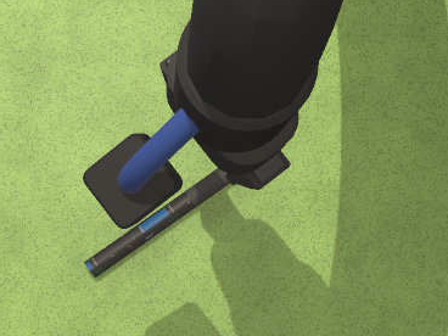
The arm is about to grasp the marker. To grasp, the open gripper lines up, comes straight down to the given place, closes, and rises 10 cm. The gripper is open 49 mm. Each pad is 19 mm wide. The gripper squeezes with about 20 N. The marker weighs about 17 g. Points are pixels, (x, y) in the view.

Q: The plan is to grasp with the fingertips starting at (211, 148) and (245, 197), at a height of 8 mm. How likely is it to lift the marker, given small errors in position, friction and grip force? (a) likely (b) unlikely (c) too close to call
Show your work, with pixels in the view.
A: Way in: clear.
The fingers overlap it by 8 mm from their tips.
Width at the pads: 15 mm
Once gripped, the pads press on it about 5° from head-on.
Weight: about 17 g
Center of mass: (160, 220), 66 mm horizontally from the middle of where it's gripped
The pads can hold that.
Answer: a
